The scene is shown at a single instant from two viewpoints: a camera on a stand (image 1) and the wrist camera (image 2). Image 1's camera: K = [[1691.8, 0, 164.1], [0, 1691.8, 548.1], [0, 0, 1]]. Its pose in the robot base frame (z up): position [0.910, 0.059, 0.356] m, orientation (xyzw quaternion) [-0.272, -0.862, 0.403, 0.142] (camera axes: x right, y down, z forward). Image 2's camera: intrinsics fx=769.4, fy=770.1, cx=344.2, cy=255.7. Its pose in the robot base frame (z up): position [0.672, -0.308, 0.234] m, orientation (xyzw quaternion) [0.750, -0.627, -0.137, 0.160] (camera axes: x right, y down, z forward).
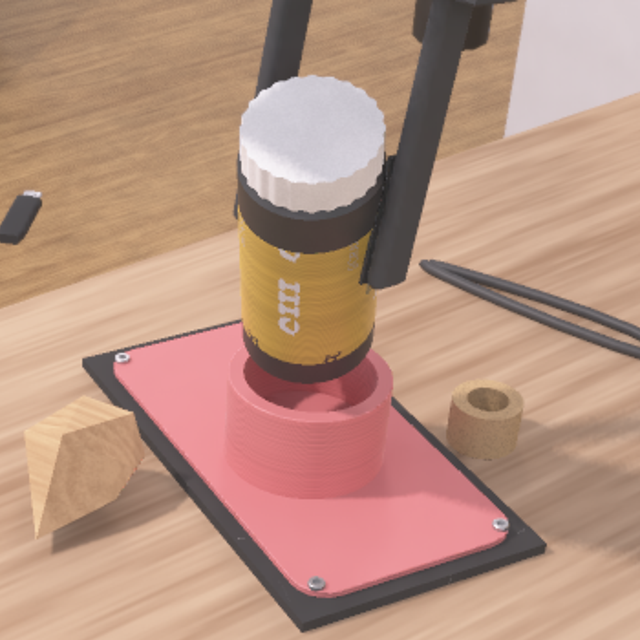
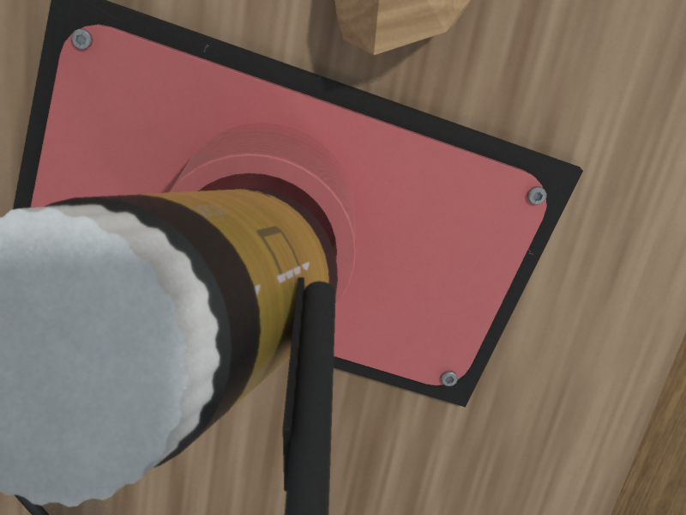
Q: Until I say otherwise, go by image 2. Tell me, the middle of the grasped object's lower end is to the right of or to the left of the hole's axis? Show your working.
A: Leading end at (256, 273), hole at (254, 252)
Gap along the axis ≈ 15.3 mm
Pushed straight in, it lands at (262, 249)
Its miss has a component of 7.1 px to the right
Scale that way ≈ 3.63 px/mm
Offset = 7.1 / 3.63 = 2.0 mm
Answer: Right
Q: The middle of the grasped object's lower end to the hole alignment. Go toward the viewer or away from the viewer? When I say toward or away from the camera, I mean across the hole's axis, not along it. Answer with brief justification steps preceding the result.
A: Image 2: leading end at (256, 273), hole at (254, 252)
Image 1: leading end at (307, 333), hole at (310, 373)
Let g be the gap along the axis, d the offset away from image 2's camera, and s the offset to the right in image 2
s ≈ 1.9 mm
In image 2 it looks 5.2 mm out along the axis: 0.42 g + 0.91 d - 0.01 s = 5.2
In image 1 it looks 13.2 mm out along the axis: 0.84 g + 0.33 d + 0.44 s = 13.2
Solving: g = 15.2 mm, d = -1.3 mm
Answer: Away
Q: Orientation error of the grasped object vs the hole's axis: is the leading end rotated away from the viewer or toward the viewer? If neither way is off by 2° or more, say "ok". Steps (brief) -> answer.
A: Leading end at (256, 273)
50 mm back along its center line: (179, 305)
If it were straight, that would be at (228, 381)
The difference has a component of 53.5 px toward the viewer
At about 4.33 px/mm, that's 53.5 / 4.33 = 12.4 mm
Its back end leans asin(12.4 / 50) = 14° that way, so its leading end points away from the viewer
Answer: Away
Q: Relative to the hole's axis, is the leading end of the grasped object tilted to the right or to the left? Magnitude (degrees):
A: Right, 15°
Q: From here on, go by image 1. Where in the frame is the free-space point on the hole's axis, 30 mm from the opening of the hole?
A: (318, 297)
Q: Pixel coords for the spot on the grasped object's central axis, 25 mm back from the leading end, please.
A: (308, 286)
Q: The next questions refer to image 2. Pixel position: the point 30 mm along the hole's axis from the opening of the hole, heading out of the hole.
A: (240, 302)
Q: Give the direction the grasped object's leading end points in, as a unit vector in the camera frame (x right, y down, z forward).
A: [0.19, -0.10, 0.98]
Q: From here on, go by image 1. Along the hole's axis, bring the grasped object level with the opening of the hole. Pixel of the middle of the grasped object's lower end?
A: (304, 372)
